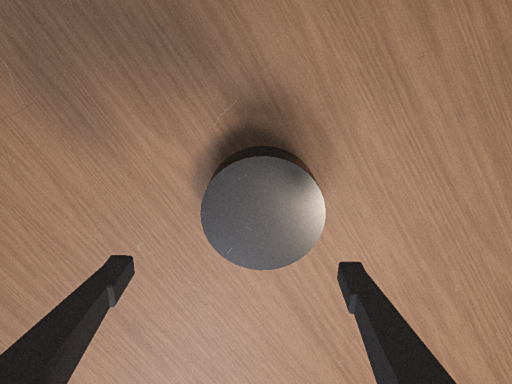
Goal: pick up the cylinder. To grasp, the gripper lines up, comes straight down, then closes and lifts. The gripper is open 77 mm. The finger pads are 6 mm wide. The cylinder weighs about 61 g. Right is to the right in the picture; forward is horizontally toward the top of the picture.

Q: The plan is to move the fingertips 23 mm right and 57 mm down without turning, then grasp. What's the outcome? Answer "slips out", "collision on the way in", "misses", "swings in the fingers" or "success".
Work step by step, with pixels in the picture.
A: Open fingertips: [213, 205] and [358, 209]
Their height above the table: 11 mm
Way in: a finger hits the cylinder at [208, 221].
Answer: collision on the way in

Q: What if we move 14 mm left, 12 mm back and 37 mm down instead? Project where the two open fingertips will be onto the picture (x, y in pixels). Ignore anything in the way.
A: [134, 245] and [291, 249]

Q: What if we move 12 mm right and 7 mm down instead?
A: [171, 255] and [365, 260]

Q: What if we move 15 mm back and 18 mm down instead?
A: [152, 271] and [326, 276]
